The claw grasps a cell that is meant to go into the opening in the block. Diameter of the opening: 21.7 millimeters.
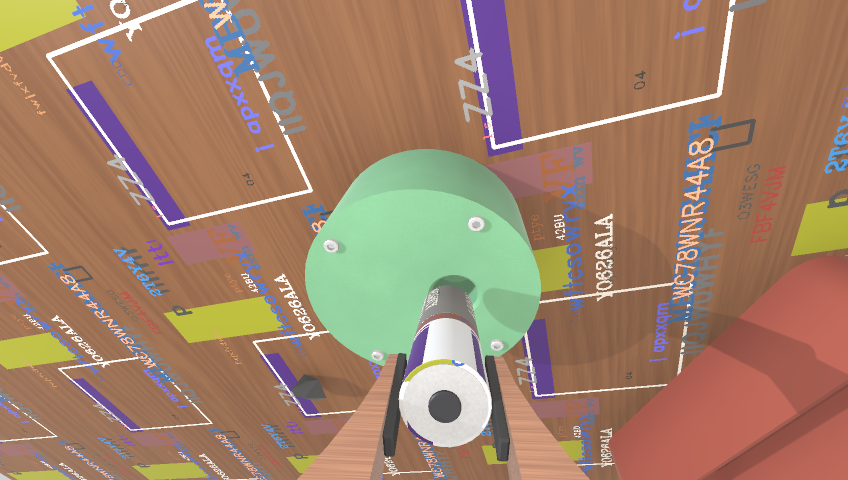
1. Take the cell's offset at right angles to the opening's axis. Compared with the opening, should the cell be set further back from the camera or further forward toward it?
Further back
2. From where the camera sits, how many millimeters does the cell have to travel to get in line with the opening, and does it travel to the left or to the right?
2.8 mm, to the right
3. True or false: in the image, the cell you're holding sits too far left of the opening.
True
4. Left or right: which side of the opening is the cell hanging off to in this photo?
left
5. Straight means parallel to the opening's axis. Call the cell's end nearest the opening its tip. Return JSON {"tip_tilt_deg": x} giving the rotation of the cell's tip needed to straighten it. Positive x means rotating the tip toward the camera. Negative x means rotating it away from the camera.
{"tip_tilt_deg": 25}
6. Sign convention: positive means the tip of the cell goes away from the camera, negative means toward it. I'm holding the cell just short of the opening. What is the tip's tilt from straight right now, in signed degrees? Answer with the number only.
25
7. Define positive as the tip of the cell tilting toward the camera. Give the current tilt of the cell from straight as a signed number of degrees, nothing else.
-25
